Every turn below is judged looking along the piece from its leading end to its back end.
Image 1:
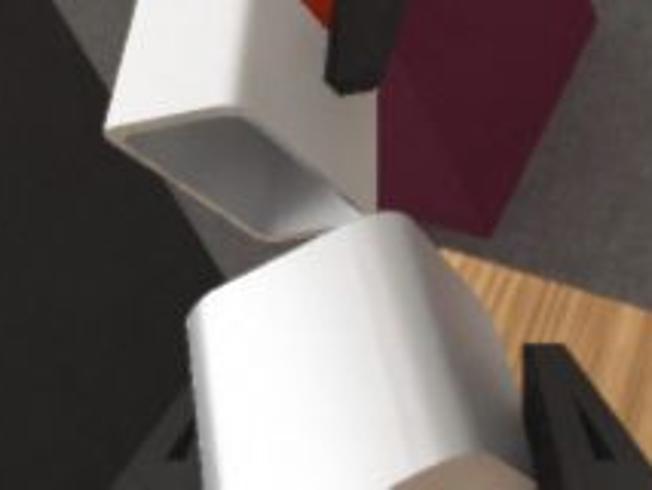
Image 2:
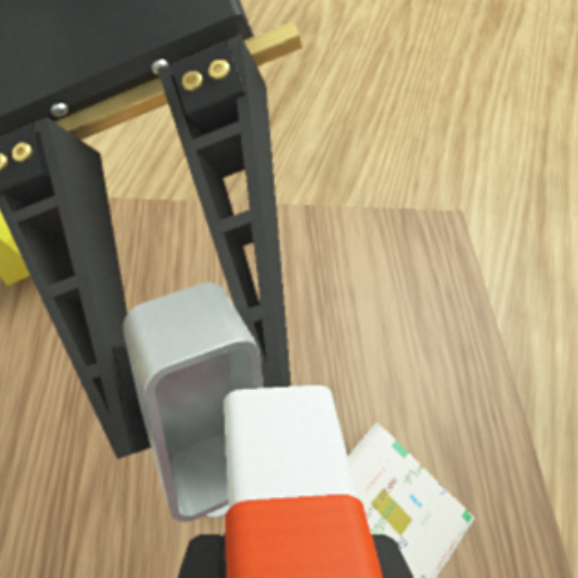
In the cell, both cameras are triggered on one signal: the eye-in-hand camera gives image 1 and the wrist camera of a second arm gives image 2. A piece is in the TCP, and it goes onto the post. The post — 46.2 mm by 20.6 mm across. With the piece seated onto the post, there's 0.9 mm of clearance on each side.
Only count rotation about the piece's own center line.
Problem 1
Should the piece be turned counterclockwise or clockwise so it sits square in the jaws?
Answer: Counterclockwise
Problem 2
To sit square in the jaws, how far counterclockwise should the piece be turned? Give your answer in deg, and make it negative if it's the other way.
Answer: +19
